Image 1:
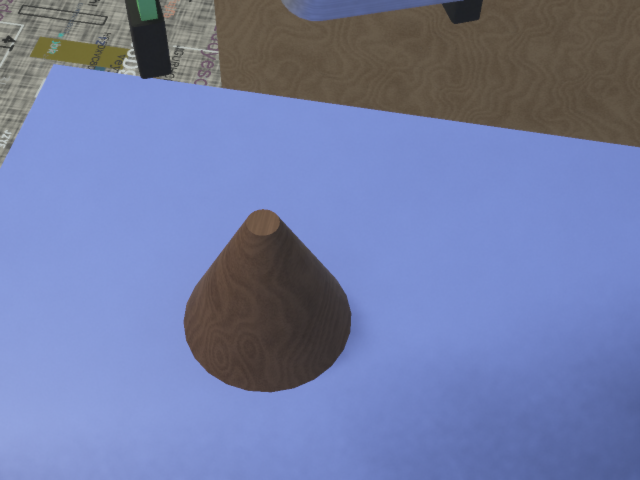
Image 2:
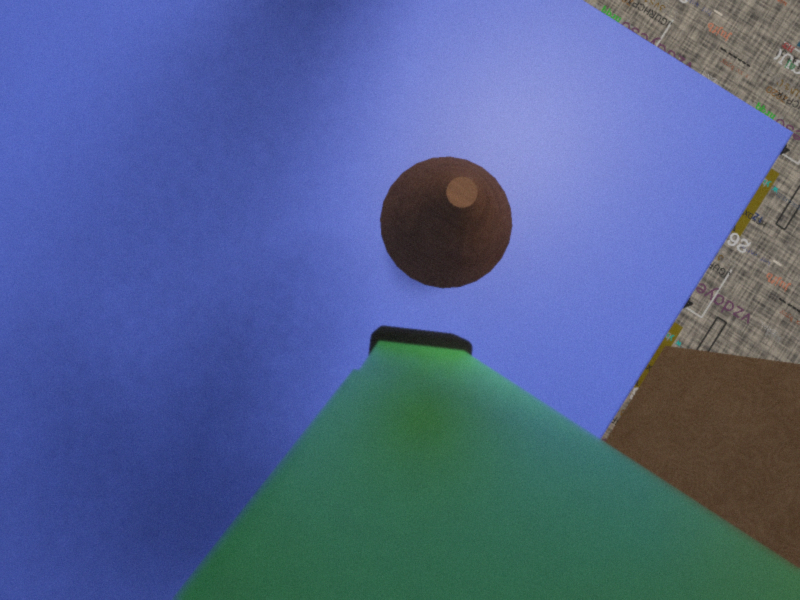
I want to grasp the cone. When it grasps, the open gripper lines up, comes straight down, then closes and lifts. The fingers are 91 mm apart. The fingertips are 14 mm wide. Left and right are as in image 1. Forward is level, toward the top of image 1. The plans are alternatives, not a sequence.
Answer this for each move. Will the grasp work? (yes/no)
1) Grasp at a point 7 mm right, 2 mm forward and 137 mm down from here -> no
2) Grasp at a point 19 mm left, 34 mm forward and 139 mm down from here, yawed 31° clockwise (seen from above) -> no
